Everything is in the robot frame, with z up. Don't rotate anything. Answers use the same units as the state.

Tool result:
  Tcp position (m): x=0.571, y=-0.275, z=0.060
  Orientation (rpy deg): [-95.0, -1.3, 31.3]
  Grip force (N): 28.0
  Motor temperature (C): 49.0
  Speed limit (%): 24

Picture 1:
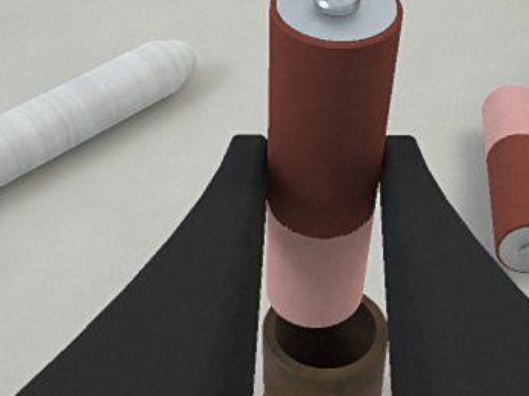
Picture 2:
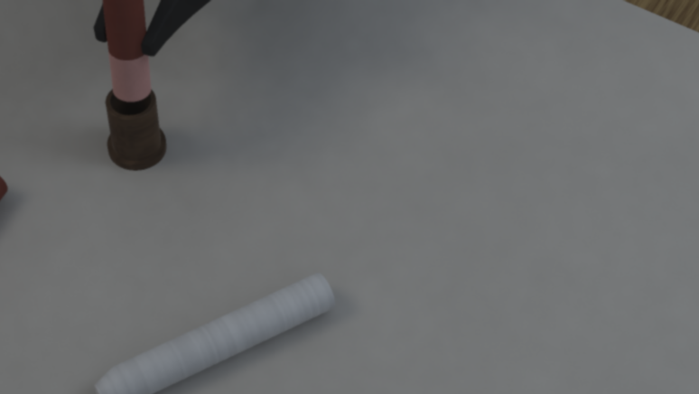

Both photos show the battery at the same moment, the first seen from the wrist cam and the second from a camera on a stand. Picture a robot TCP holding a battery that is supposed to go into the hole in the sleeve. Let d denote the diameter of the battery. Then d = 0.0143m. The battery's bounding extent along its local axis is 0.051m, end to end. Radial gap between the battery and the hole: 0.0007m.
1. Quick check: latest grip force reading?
28.0 N
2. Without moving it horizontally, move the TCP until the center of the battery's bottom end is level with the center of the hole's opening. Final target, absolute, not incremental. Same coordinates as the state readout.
x=0.571, y=-0.275, z=0.053
